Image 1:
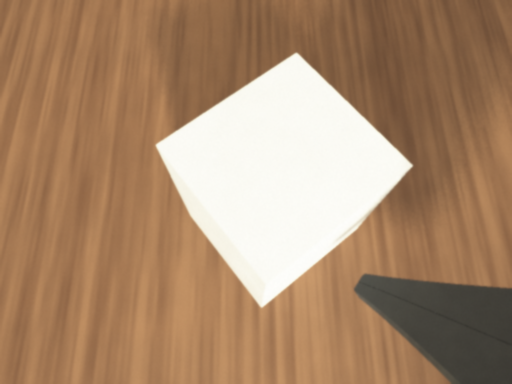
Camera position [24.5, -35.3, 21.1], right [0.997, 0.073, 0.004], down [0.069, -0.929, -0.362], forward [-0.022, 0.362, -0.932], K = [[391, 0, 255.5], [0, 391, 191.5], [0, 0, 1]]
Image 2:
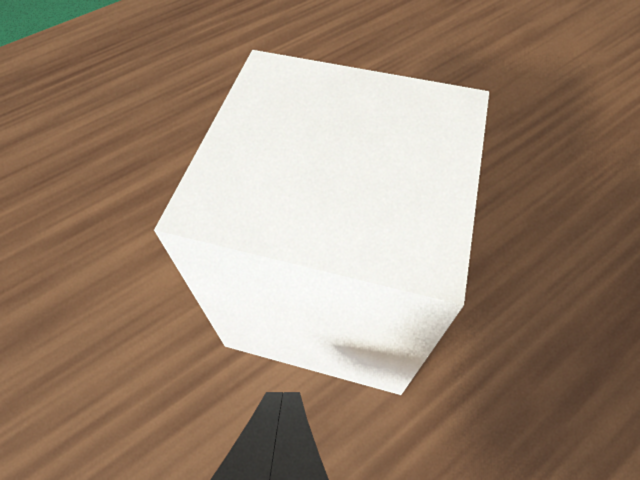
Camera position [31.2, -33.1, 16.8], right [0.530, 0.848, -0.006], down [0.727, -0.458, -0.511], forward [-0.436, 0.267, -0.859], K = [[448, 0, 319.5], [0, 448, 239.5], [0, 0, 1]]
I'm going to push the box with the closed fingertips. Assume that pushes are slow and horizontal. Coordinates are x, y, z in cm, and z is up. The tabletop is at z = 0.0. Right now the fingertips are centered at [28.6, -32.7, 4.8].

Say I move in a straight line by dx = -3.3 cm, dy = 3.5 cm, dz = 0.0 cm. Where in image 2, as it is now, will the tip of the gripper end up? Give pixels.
[328, 240]

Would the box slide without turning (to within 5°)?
Yes.

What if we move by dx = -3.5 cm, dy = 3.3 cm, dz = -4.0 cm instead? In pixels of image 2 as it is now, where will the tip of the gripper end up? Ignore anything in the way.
[319, 292]

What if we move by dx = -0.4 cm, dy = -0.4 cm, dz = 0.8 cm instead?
[257, 387]

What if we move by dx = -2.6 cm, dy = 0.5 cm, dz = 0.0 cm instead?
[254, 307]
